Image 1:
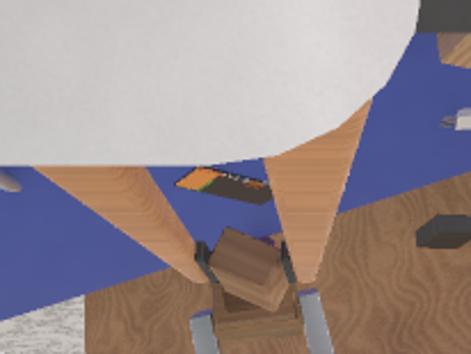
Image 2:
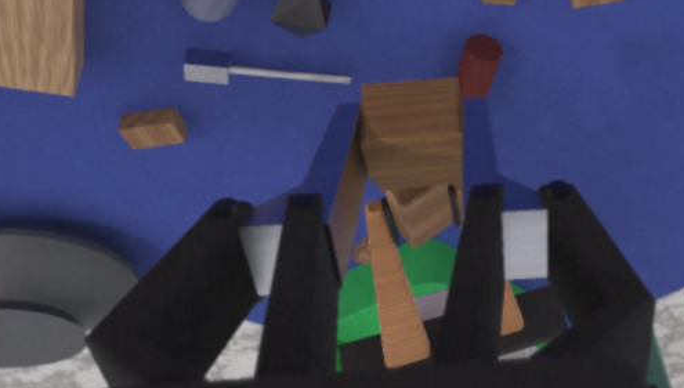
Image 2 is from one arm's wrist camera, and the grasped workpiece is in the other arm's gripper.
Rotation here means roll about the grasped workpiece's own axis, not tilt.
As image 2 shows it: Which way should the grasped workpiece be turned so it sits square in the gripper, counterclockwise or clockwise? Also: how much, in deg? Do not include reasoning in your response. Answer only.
Clockwise, 24 deg

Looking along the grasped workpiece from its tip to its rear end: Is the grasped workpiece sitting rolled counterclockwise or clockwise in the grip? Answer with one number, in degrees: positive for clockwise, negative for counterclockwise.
-24

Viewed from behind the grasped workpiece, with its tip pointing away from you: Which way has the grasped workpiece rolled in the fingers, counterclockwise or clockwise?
Clockwise
